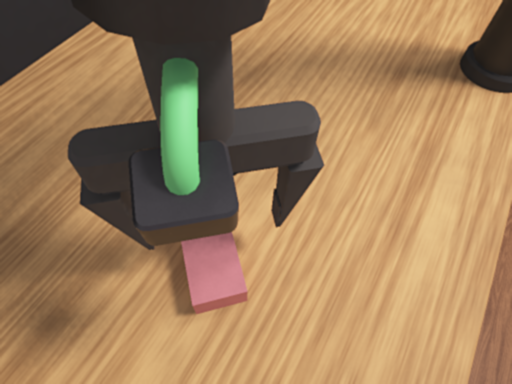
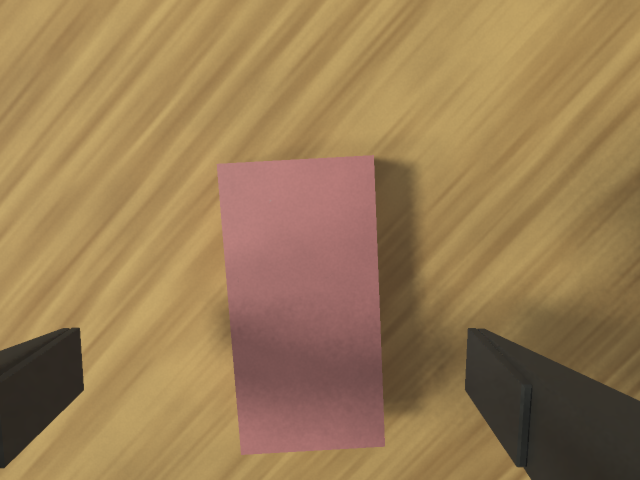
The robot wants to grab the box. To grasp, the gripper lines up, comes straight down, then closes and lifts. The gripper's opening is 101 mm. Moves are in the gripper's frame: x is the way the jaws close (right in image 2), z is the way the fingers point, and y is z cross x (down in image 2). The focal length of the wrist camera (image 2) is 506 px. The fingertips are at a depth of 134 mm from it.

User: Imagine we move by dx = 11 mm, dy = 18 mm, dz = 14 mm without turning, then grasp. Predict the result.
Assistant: The fingers miss it, and close on air.

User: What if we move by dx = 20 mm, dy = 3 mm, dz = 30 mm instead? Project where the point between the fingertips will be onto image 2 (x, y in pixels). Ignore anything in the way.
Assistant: [343, 331]

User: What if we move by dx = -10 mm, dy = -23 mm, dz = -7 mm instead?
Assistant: [229, 278]
